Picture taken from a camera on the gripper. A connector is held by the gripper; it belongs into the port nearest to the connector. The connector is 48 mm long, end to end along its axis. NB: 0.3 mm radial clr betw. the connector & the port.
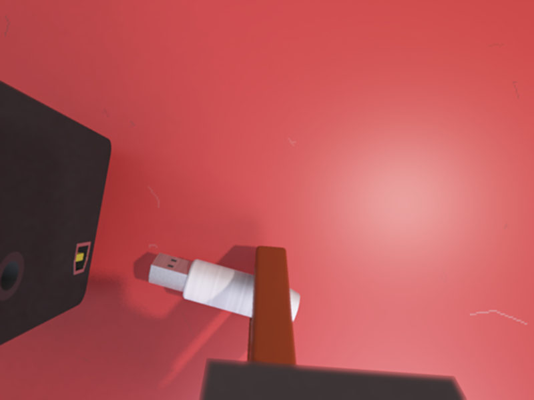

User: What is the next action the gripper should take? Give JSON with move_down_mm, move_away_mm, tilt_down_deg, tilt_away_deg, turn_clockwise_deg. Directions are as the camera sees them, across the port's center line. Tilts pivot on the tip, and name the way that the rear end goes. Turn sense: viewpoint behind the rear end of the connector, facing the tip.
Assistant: {"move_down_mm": 0.4, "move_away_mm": 0.6, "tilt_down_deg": -7, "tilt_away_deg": -1, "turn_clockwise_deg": 24}

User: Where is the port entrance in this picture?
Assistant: (81, 257)

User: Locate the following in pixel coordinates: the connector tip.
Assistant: (153, 267)

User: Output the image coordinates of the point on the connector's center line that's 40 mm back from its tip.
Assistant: (272, 301)

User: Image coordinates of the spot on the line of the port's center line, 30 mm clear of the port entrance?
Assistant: (174, 272)

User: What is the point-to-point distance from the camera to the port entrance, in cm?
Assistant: 14.8 cm

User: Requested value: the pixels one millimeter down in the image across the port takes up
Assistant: 3.2

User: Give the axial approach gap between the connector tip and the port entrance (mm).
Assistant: 23 mm

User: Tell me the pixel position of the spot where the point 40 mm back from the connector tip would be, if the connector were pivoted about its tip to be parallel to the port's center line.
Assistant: (275, 287)

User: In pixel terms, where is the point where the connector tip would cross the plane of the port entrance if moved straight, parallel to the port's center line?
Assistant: (81, 256)
